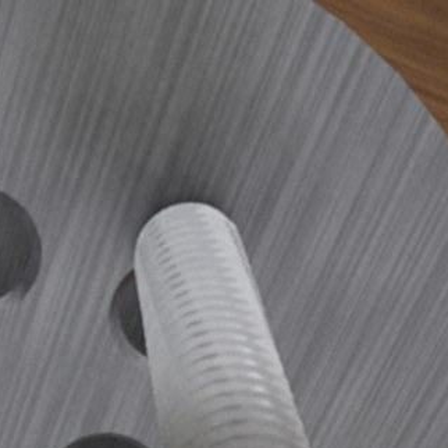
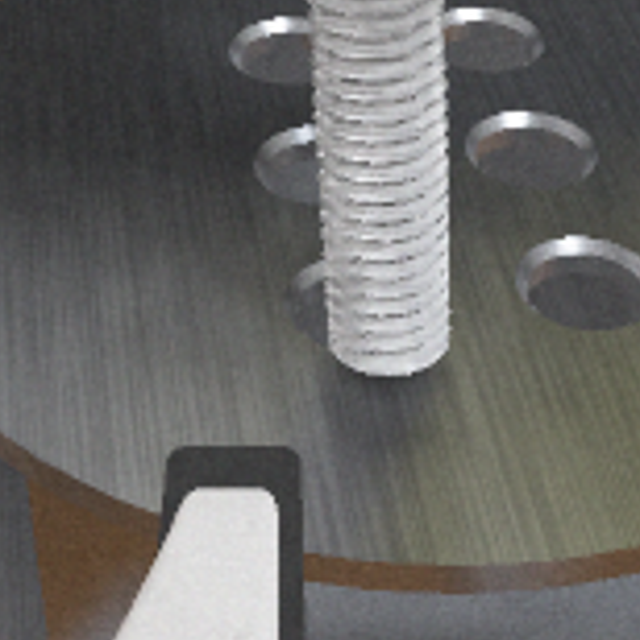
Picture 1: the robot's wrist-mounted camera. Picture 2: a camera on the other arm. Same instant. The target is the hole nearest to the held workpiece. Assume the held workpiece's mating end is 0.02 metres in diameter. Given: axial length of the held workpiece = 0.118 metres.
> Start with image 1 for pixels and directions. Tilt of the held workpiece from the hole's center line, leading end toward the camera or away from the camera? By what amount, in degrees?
7.3 deg toward

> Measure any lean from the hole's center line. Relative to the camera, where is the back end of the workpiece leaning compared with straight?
Away from the camera

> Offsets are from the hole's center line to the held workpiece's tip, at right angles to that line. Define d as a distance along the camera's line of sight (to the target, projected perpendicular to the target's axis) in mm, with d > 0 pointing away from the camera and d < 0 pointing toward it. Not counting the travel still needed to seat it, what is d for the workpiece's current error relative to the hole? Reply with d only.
-12.3

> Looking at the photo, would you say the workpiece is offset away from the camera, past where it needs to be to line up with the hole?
No
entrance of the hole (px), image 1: (173, 316)
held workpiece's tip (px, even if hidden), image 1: (187, 252)
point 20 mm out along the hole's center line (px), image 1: (183, 357)
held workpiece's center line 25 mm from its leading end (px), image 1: (202, 317)
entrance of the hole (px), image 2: (359, 301)
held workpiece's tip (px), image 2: (389, 342)
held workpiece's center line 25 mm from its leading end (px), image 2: (384, 210)
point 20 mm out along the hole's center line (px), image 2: (363, 206)
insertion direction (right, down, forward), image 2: [0.00, 0.76, 0.65]
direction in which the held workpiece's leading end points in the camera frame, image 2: [0.07, 0.82, 0.56]
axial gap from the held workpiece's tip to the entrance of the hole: 2.2 mm
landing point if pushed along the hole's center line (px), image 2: (389, 352)
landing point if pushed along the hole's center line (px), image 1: (185, 248)

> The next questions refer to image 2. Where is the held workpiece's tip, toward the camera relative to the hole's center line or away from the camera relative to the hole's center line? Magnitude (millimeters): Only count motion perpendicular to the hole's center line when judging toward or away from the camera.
12.3 mm toward
